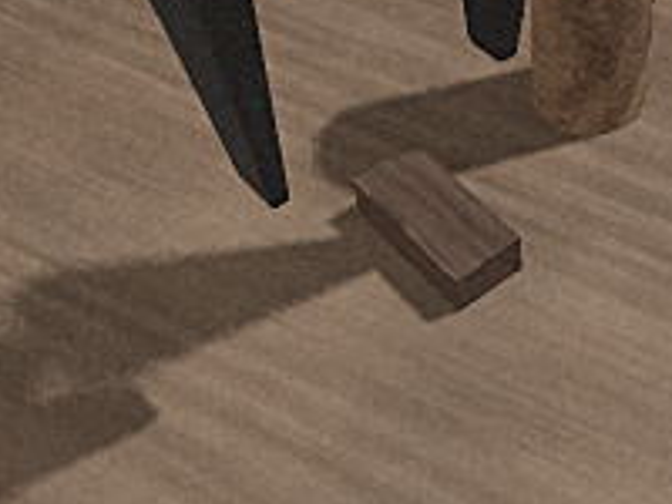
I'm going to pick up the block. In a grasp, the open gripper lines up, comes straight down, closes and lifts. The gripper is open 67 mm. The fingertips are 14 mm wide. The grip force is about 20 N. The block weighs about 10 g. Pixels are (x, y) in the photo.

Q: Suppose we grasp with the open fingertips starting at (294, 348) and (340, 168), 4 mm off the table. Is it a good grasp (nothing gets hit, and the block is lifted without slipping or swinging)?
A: No
